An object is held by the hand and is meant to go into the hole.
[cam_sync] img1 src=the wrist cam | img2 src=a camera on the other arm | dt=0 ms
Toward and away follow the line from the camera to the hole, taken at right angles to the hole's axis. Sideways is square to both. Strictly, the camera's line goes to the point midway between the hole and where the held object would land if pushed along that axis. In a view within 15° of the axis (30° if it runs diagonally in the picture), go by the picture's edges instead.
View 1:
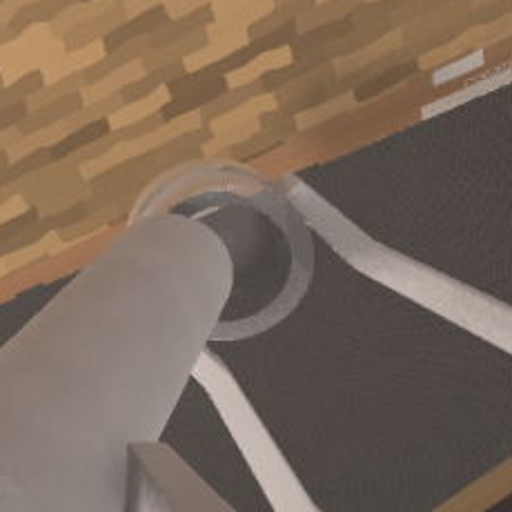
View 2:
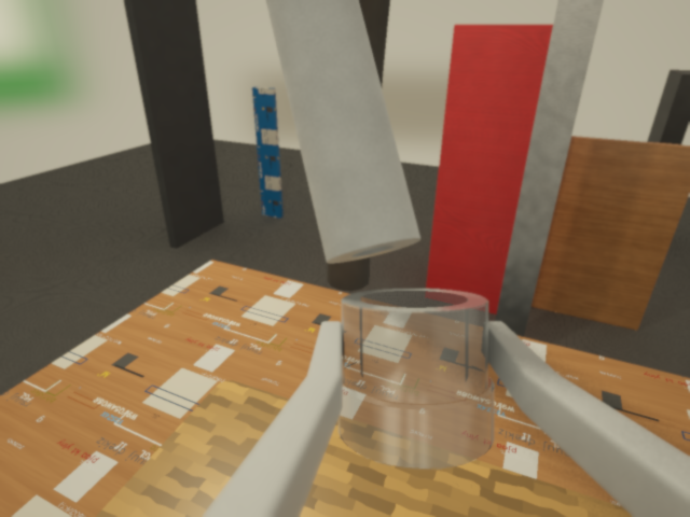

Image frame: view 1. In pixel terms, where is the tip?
(167, 273)
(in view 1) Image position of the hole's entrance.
(225, 264)
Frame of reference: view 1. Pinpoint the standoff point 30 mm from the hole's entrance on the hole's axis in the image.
(247, 296)
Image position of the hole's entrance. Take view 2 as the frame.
(412, 298)
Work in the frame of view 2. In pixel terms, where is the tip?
(373, 251)
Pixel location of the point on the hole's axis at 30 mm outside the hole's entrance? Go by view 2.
(411, 190)
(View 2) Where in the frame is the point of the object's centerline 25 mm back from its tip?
(354, 173)
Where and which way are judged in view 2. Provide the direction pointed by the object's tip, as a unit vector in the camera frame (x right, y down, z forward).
[0.23, 0.97, -0.12]
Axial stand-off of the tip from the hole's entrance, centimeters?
1.28 cm
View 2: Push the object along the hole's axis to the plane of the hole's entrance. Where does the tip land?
(374, 292)
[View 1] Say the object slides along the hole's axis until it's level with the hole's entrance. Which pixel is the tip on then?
(162, 261)
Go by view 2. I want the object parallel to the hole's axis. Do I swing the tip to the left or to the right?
Left
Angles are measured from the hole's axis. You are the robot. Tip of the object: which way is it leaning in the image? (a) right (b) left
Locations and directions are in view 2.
a
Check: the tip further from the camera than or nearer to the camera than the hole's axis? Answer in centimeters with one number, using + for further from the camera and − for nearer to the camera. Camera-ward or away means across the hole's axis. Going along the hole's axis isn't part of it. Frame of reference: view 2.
1.00
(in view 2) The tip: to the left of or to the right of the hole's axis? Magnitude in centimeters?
1.12 cm left
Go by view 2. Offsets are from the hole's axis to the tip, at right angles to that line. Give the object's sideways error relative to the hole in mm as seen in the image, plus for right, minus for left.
-11.2 mm
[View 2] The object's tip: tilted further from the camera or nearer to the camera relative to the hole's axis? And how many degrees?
9° nearer
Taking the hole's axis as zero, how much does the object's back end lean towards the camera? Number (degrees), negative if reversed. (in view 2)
-9
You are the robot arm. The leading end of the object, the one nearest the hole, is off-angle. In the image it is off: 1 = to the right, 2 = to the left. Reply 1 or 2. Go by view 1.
1
